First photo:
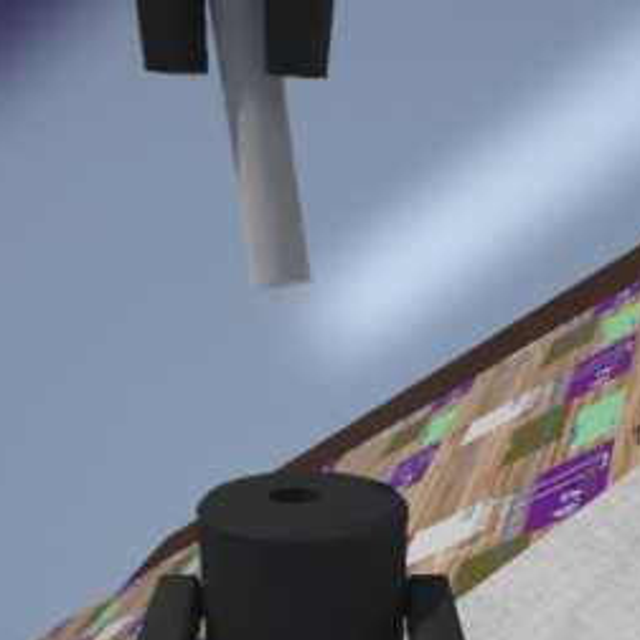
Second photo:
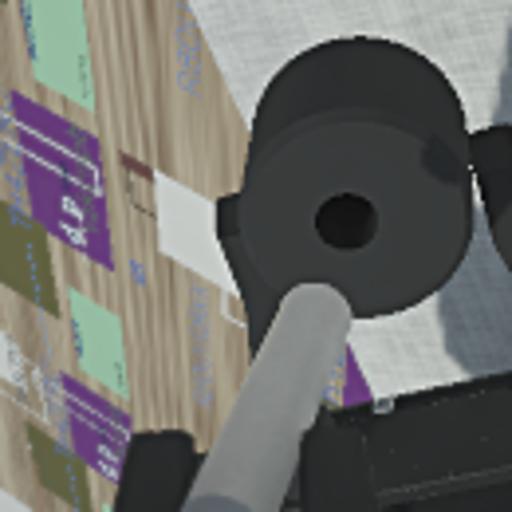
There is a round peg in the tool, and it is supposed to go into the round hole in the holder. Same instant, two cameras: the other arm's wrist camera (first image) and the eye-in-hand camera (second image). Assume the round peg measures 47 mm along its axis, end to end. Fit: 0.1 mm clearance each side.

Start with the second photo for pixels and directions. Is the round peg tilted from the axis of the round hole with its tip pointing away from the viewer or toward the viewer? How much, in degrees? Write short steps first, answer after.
Tip at (316, 315)
30 mm back along its center line: (260, 442)
If it were straight, that would be at (305, 461)
The difference has a component of 14.1 px toward the viewer
At about 6.9 px/mm, that's 14.1 / 6.9 = 2.0 mm
Its tail end leans asin(2.0 / 30) = 4° that way, so its tip points away from the viewer
Answer: Away, 4 degrees

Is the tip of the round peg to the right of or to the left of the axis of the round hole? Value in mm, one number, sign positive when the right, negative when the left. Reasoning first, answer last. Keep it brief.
Tip at (316, 315), round hole at (346, 222)
Gap along the axis ≈ 33.4 mm
Pushed straight in, it lands at (325, 191)
Its miss has a component of 23.0 px to the left
Scale that way ≈ 6.67 px/mm
Offset = 23.0 / 6.67 = 3.4 mm
Answer: -3.4

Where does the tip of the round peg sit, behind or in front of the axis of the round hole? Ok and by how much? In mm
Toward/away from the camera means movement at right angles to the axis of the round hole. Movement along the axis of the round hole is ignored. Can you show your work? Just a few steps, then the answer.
The second photo: tip at (316, 315), round hole at (346, 222)
The first photo: tip at (283, 285), round hole at (295, 495)
Let g be the gap along the axis, d the offset away from the second photo's camera, and s the offset to the right in the second photo
s ≈ -3.4 mm
In the second photo it looks 12.0 mm out along the axis: 0.49 g + 0.87 d + 0.01 s = 12.0
In the first photo it looks 33.7 mm out along the axis: 0.96 g - 0.27 d - 0.11 s = 33.7
Solving: g = 33.3 mm, d = -4.9 mm
Answer: In front, 4.9 mm
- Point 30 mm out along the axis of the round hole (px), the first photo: (291, 311)
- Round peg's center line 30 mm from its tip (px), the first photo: (251, 75)
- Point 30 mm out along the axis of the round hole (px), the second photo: (341, 333)
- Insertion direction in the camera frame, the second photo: [0.05, -0.66, 0.75]
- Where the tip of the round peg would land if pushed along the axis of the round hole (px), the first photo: (288, 485)

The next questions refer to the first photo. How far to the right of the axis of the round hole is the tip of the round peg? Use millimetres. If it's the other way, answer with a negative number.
-1.3

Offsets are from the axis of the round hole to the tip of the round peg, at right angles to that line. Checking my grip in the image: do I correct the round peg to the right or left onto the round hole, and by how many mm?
Right, 1.3 mm

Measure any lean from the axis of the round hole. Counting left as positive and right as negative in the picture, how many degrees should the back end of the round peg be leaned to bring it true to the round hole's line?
-8°

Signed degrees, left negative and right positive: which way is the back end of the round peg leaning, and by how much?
-8°
